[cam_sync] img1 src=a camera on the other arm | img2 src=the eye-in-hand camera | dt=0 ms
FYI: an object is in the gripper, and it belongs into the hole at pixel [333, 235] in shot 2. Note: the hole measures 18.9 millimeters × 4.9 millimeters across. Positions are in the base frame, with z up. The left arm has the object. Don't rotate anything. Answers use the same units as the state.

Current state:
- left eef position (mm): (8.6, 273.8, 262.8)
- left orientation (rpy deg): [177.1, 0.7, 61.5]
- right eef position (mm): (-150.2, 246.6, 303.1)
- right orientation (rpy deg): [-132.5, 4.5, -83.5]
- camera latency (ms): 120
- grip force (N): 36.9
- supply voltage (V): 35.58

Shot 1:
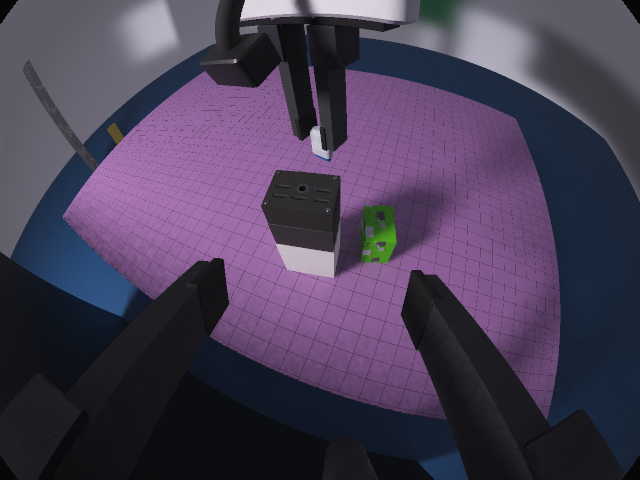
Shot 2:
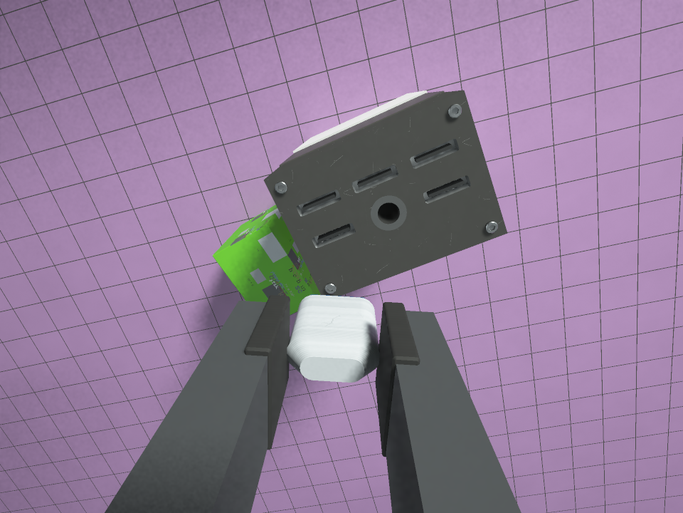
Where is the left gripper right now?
(8.6, 273.8, 262.8)
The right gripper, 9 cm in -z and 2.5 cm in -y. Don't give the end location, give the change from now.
(0.0, -25.0, -90.0)
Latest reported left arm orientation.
[177.1, 0.7, 61.5]
